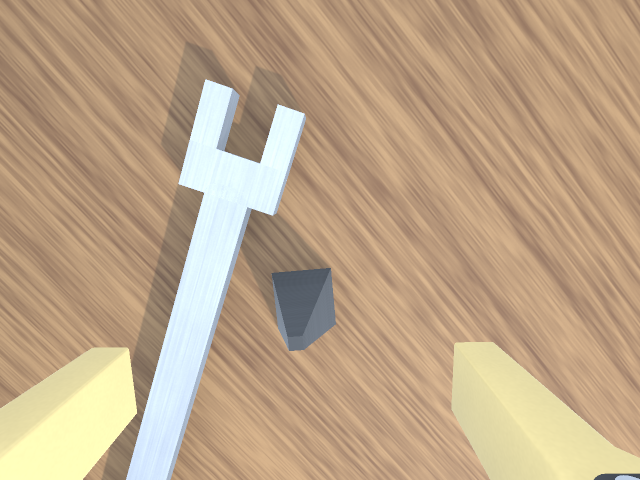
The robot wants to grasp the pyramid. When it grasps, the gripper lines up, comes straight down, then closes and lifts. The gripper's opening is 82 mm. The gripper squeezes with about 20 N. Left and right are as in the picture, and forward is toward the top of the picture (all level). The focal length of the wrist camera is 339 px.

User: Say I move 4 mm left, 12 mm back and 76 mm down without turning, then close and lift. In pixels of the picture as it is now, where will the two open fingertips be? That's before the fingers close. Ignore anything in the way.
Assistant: (214, 313) and (384, 310)

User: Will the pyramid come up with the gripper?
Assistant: Yes
